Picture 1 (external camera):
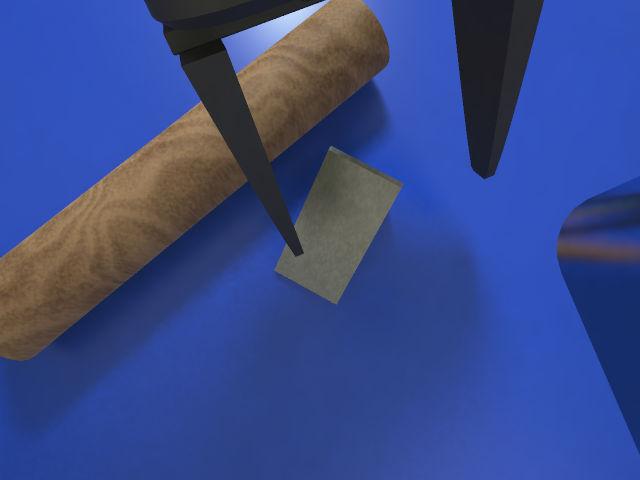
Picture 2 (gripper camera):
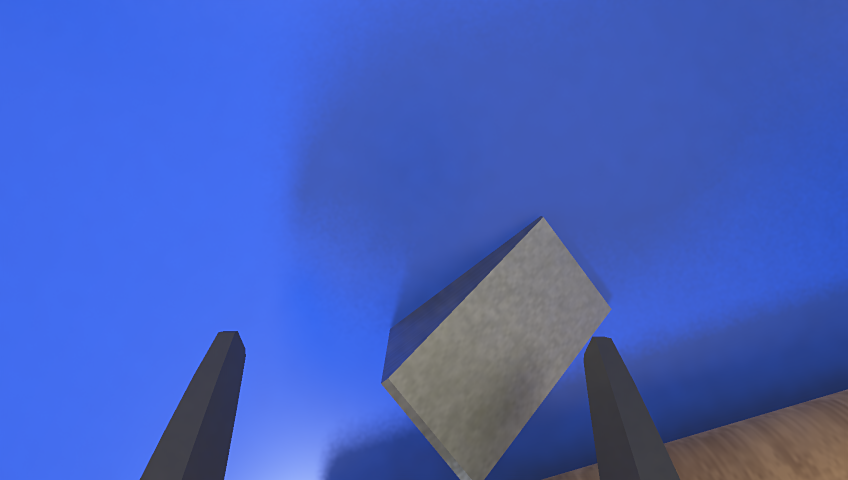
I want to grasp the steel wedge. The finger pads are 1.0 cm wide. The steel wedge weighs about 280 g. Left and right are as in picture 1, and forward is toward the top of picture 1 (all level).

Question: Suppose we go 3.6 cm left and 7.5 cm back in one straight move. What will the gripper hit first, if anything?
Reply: Nothing
